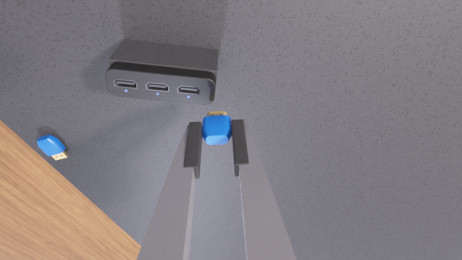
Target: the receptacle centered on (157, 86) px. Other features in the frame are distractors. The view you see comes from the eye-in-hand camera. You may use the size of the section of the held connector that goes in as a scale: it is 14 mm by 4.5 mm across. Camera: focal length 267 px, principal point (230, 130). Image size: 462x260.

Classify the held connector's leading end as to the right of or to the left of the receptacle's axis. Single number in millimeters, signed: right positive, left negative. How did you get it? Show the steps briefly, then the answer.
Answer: Tip at (216, 113), receptacle at (157, 86)
Gap along the axis ≈ 6.6 mm
Pushed straight in, it lands at (217, 108)
Its miss has a component of 62.5 px right
Scale that way ≈ 1.45 px/mm
Offset = 62.5 / 1.45 = 43.1 mm
So: 43.1
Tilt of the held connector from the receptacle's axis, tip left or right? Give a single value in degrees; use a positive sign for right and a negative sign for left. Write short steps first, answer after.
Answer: Tip at (216, 113)
20 mm back along its center line: (216, 131)
If it were straight, that would be at (216, 132)
The difference has a component of 0.3 px right
At about 1.54 px/mm, that's 0.3 / 1.54 = 0.2 mm
Its tail end leans asin(0.2 / 20) = 1° that way, so its tip points left
So: -1
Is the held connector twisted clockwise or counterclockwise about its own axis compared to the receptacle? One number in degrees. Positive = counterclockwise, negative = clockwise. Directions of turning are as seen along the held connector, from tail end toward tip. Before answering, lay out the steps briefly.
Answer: Across its tip, its midline runs from (207, 114) to (226, 113)
Matched to the receptacle, that would run from (207, 112) to (226, 114)
So it's rolled about 10° counterclockwise
So: 10
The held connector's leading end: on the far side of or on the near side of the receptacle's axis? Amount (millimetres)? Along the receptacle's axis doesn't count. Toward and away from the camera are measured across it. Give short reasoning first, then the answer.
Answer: Tip at (216, 113), receptacle at (157, 86)
Gap along the axis ≈ 6.6 mm
Pushed straight in, it lands at (217, 108)
Its miss has a component of 9.5 px to the far side
Scale that way ≈ 1.19 px/mm
Offset = 9.5 / 1.19 = 8.0 mm
So: 8.0 mm to the far side
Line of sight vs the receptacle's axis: 33 degrees
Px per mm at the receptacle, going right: 1.5
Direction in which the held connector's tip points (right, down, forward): [-0.04, -0.62, 0.79]
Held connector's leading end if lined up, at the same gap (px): (155, 92)
